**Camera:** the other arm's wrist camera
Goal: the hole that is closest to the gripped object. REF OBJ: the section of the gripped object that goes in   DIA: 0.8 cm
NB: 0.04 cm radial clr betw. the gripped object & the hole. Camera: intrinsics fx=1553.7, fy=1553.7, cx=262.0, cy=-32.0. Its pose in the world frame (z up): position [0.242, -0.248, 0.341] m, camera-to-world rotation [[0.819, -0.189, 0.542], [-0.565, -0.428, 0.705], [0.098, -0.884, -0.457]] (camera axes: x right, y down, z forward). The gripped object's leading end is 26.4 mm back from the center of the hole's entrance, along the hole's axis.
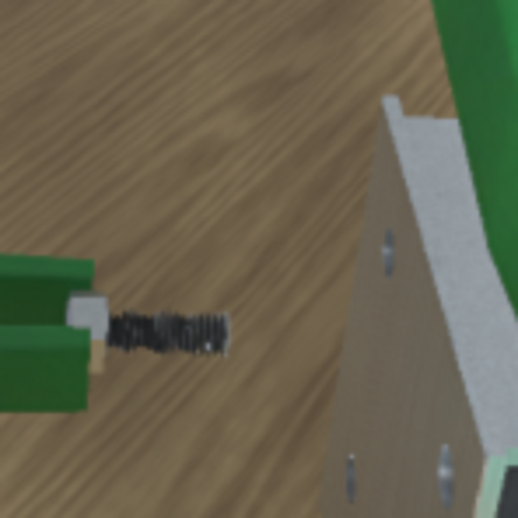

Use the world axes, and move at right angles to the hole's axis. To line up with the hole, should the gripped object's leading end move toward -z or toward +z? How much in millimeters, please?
+z, 18 mm
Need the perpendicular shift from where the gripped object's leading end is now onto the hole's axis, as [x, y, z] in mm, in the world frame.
[0.4, 0.7, 17.8]
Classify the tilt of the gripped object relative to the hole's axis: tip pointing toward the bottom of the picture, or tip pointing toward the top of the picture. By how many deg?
down, 0.6°
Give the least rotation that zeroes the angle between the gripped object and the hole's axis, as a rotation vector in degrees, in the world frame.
[0, 0, 1]
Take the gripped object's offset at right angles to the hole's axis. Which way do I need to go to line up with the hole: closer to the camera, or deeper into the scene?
Closer to the camera.
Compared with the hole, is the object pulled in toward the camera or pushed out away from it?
Pushed out
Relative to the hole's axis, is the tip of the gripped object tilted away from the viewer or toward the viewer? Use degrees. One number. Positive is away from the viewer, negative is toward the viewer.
-0.8
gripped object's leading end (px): (227, 334)
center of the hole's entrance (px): (389, 253)
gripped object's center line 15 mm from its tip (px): (140, 332)
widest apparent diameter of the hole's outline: 52 px
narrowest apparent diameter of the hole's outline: 11 px
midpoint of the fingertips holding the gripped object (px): (90, 333)
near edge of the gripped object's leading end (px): (229, 335)
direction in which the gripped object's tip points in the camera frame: [0.99, 0.05, 0.11]
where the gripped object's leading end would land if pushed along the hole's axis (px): (376, 337)
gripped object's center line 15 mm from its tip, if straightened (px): (140, 333)
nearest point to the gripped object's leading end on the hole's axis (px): (236, 250)
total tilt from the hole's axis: 1.0°
